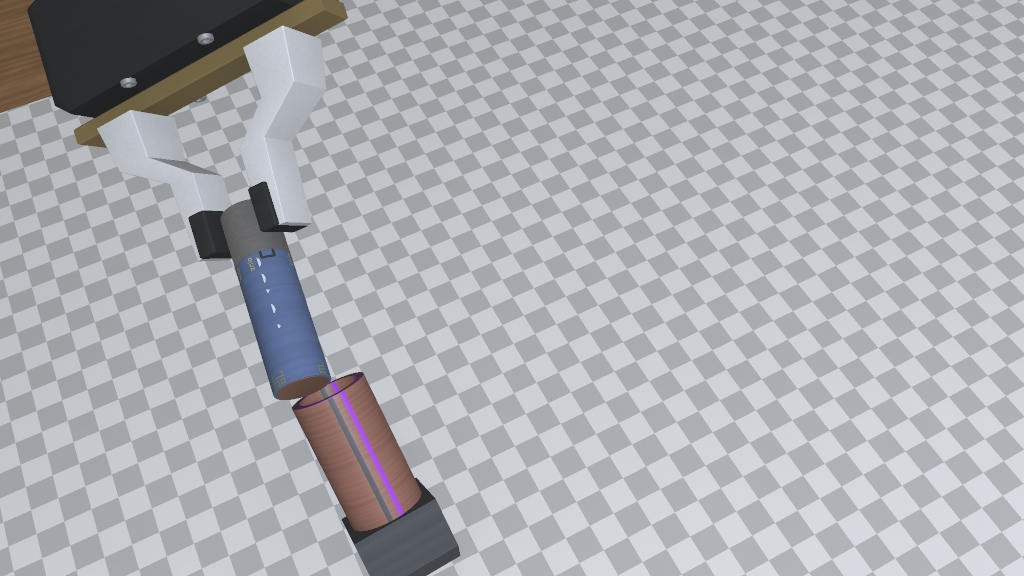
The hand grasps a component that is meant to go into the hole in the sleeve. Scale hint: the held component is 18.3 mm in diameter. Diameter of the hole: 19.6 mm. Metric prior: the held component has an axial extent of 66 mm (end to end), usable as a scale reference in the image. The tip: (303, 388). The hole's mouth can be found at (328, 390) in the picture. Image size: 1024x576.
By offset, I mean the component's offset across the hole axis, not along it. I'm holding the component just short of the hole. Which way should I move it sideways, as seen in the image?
Right.
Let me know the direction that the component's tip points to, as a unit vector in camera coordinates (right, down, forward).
[0.36, 0.86, -0.35]
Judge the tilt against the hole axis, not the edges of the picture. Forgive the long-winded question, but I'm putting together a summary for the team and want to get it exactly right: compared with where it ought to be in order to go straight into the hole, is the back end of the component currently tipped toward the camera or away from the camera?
Away
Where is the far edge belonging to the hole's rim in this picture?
(325, 385)
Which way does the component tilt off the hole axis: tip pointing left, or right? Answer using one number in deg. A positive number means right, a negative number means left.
-8.1
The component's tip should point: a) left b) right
b
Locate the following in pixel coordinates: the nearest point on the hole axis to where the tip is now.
(321, 378)
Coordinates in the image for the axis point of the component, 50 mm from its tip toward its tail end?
(259, 251)
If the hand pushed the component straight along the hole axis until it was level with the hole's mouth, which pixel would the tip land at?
(309, 400)
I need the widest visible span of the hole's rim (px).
64 px
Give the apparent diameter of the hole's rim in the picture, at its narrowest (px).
11 px
